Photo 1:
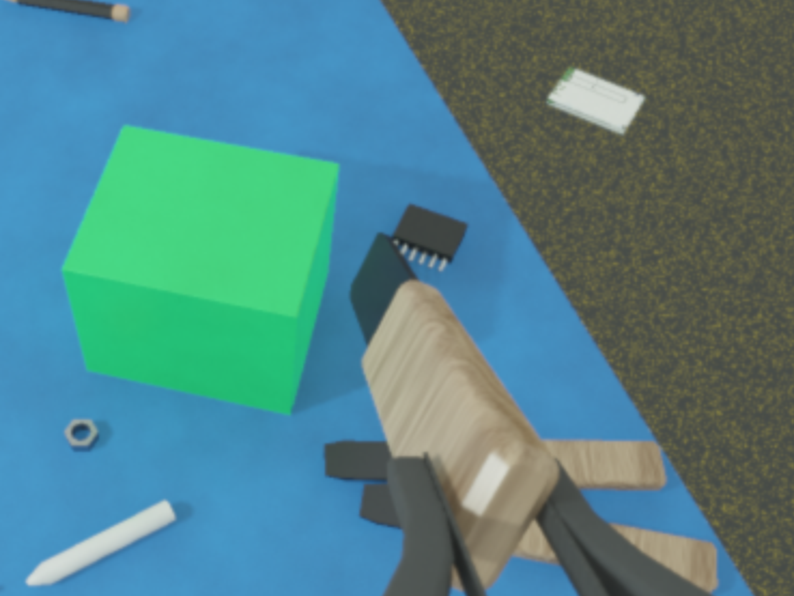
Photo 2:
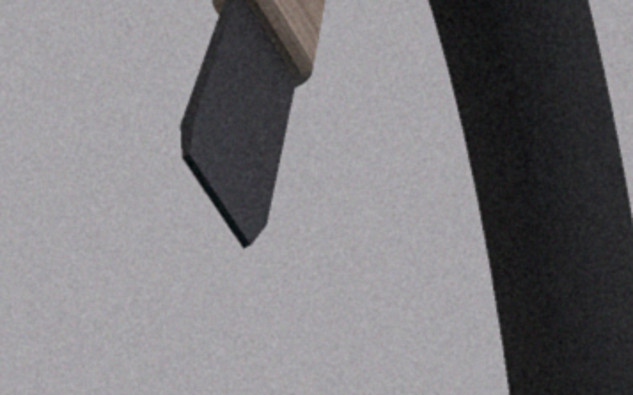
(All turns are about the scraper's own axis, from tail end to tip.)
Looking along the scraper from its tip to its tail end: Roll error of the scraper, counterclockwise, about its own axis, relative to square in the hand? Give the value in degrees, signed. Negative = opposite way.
25
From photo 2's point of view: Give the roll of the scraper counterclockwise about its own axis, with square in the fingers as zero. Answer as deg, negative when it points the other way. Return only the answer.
25
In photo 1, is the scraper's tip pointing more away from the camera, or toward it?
Away
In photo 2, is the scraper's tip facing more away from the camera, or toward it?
Toward
